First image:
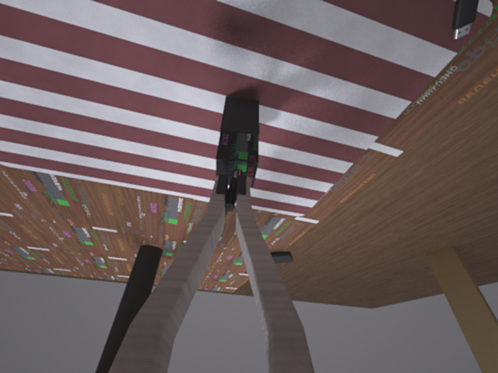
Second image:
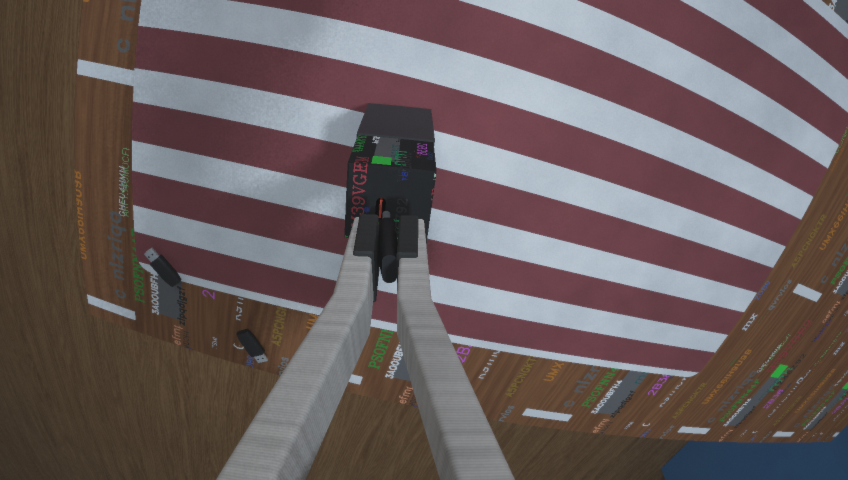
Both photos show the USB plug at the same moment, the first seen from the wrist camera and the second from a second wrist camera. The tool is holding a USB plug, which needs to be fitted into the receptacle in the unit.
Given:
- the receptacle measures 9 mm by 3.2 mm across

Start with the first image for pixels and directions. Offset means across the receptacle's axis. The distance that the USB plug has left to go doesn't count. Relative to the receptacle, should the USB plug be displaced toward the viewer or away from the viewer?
Away from the viewer
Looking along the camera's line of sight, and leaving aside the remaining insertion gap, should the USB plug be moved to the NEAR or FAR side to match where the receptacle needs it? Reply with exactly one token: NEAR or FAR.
FAR
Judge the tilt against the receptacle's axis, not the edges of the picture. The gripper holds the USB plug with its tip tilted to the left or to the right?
The tip is tilted to the right.
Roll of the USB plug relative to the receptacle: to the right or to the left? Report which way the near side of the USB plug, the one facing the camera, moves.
left
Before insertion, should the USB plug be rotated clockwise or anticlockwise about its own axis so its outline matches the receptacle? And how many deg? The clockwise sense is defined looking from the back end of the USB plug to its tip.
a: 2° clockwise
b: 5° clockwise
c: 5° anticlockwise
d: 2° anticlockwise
b
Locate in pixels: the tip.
(236, 174)
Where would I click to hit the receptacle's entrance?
(239, 173)
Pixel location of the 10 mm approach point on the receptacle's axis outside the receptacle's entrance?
(238, 184)
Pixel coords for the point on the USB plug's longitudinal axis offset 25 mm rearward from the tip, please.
(230, 205)
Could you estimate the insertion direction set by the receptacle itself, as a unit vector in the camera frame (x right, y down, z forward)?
[0.03, -0.79, 0.62]
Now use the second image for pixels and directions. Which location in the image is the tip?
(386, 221)
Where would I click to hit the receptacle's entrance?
(380, 210)
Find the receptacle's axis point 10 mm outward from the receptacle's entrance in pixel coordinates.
(378, 225)
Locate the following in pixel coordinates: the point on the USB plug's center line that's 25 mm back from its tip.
(389, 265)
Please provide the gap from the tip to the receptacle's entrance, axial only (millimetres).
3 mm
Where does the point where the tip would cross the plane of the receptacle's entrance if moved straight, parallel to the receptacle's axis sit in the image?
(386, 216)
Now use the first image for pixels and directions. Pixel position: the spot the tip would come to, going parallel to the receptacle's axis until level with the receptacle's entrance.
(236, 170)
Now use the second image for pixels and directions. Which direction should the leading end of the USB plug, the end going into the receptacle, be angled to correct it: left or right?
right
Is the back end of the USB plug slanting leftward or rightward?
It slants rightward.
